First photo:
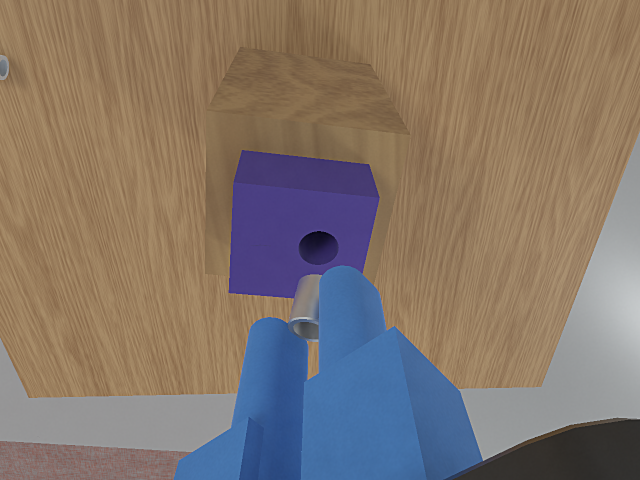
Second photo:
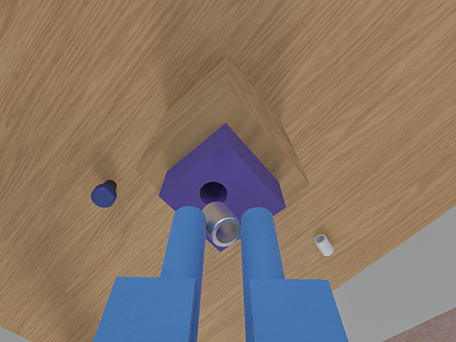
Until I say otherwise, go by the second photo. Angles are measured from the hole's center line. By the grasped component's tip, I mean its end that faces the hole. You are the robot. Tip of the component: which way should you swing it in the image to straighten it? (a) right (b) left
a
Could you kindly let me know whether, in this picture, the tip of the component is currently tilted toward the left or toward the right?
The tip is tilted toward the left.
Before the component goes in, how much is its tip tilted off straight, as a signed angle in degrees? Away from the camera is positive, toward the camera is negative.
+6°
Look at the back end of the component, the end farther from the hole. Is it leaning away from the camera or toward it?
Toward it
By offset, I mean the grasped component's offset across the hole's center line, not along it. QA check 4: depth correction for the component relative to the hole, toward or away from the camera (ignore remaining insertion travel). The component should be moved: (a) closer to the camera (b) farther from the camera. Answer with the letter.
b
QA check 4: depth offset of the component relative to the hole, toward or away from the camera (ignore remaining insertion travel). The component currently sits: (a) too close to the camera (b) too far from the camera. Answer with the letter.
a
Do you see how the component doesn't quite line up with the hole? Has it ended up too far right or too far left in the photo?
It's ended up too far right.
